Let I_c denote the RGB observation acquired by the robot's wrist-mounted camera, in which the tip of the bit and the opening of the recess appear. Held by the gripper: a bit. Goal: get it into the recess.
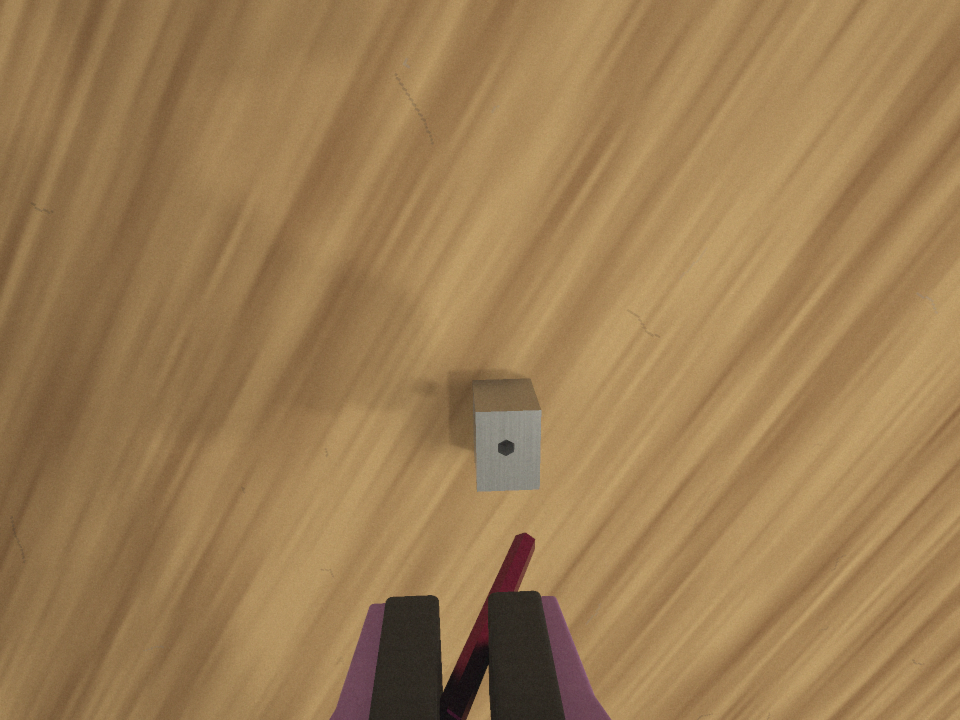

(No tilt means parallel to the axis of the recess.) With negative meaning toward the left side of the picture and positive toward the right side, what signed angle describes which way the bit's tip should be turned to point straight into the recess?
-21.2°
